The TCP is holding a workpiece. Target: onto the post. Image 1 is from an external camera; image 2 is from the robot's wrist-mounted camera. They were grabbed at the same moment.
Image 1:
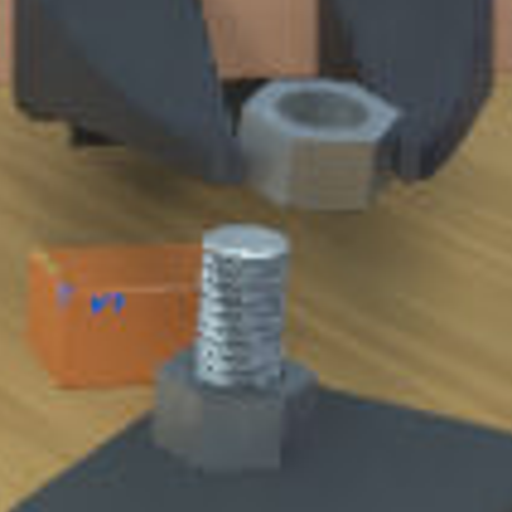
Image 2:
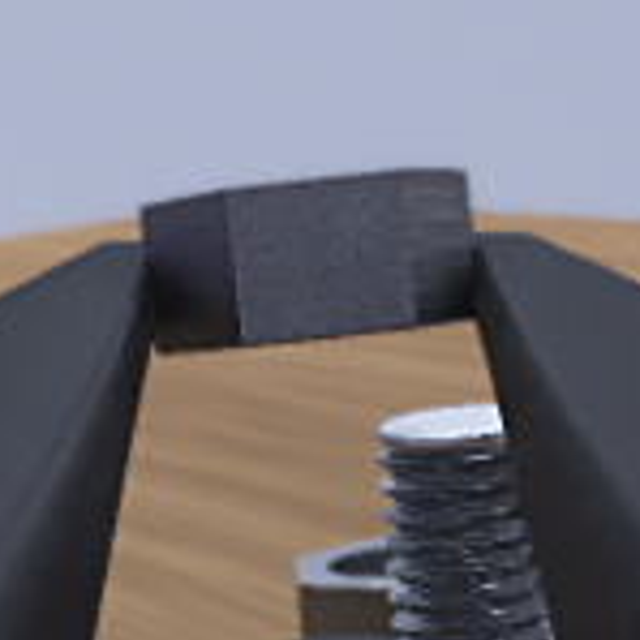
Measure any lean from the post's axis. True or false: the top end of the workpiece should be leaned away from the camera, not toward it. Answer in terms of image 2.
False
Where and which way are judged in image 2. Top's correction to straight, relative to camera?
8° toward the camera.
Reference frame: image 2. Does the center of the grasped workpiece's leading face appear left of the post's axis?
Yes
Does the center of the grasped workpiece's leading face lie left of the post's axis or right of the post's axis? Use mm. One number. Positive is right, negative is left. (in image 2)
-8.8
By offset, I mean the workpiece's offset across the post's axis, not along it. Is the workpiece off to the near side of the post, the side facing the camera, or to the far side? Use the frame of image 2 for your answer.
near
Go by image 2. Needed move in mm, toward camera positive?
-4.4 mm
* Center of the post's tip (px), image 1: (247,239)
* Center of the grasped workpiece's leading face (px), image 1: (314,179)
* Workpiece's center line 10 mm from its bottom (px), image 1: (322,111)
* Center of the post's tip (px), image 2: (459,421)
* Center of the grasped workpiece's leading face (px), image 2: (320,338)
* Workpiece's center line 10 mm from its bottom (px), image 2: (303,190)
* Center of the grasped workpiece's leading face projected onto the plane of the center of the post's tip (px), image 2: (330,445)
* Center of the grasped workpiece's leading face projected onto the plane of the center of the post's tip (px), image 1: (310,231)
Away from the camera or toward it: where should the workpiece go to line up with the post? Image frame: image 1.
Toward it
